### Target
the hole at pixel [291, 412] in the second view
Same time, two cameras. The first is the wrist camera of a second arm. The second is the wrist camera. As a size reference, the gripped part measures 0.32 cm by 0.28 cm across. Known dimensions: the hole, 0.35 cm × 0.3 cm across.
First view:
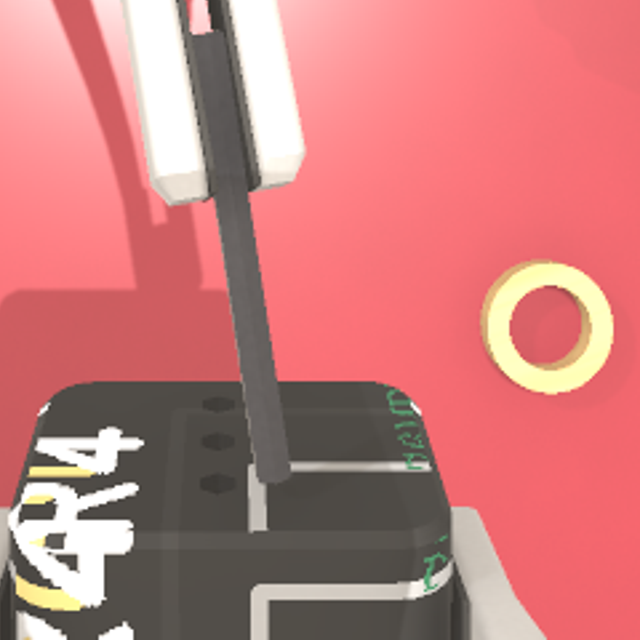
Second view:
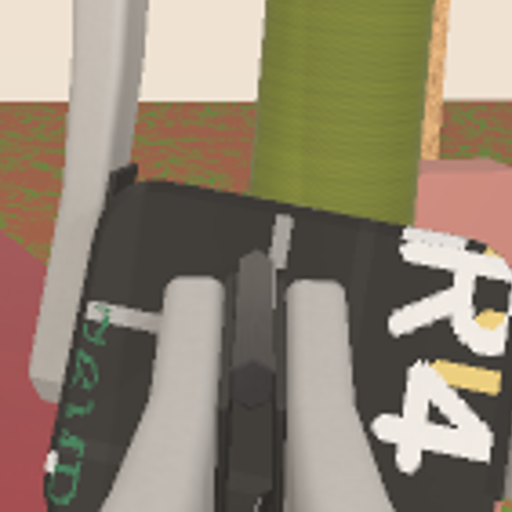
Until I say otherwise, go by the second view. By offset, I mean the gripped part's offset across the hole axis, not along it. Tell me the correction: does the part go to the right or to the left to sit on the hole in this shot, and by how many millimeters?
To the right, 3 millimeters
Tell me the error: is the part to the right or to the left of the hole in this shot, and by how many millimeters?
To the left, 3 millimeters
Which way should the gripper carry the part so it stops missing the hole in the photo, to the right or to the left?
It should carry it to the right.
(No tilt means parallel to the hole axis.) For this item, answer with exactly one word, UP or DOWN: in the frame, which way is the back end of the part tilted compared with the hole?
DOWN
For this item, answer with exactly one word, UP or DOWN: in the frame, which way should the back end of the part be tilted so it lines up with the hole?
UP
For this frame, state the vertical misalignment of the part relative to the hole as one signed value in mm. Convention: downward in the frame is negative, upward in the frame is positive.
+11 mm
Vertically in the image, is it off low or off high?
High
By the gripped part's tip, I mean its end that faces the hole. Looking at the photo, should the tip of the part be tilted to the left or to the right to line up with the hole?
To the right.
